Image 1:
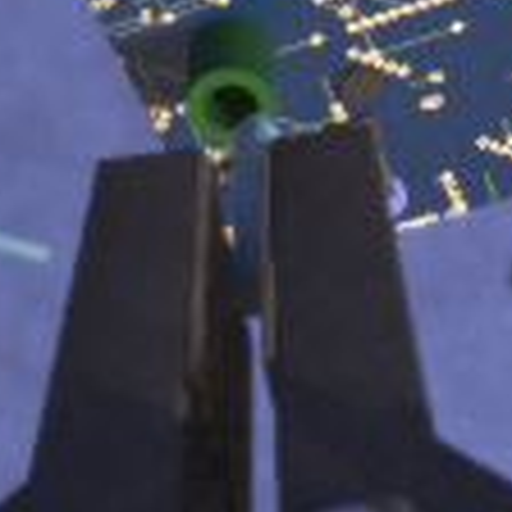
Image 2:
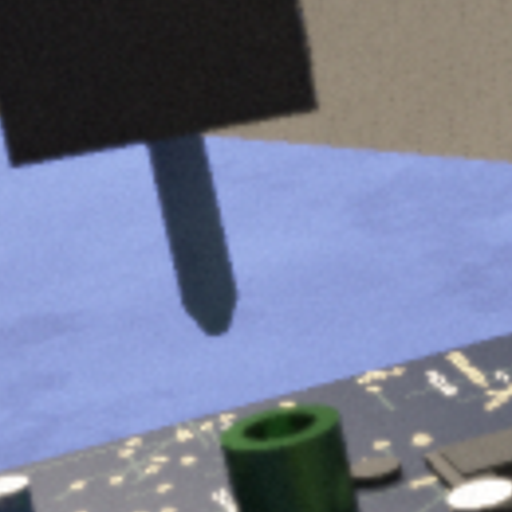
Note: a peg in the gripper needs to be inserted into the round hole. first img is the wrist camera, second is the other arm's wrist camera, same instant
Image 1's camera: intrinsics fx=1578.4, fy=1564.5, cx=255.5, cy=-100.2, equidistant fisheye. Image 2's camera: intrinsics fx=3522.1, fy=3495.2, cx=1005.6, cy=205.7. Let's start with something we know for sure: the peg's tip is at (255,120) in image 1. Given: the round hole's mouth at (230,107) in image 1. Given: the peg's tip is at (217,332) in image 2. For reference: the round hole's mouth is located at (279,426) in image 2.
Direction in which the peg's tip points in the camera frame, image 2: [0.14, 0.94, 0.30]
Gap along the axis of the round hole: 8 mm
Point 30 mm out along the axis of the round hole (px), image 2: (202,75)
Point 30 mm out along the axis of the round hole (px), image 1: (226,293)
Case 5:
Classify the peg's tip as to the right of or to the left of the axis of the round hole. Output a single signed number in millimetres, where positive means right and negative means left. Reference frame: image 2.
-3
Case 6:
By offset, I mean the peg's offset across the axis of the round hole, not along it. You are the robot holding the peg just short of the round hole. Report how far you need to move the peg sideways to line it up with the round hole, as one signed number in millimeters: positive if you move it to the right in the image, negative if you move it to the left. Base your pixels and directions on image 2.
+3 mm
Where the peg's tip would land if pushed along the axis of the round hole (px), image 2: (237,422)
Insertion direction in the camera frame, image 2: [0.14, 0.94, 0.30]
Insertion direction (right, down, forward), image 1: [0.00, -0.45, 0.89]
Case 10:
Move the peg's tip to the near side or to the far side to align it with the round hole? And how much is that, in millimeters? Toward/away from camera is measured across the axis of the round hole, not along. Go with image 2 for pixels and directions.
Near side, 3 mm
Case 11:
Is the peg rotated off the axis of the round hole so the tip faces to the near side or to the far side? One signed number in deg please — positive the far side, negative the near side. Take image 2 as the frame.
0
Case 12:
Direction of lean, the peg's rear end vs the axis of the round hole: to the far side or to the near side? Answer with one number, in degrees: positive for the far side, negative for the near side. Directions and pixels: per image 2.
0
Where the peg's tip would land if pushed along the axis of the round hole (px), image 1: (255,77)
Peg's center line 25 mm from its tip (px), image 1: (255,282)
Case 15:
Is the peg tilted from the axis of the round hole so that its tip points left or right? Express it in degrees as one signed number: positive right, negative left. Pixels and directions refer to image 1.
0
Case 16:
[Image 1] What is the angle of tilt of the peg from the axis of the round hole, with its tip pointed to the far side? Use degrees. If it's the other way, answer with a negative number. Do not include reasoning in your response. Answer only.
0
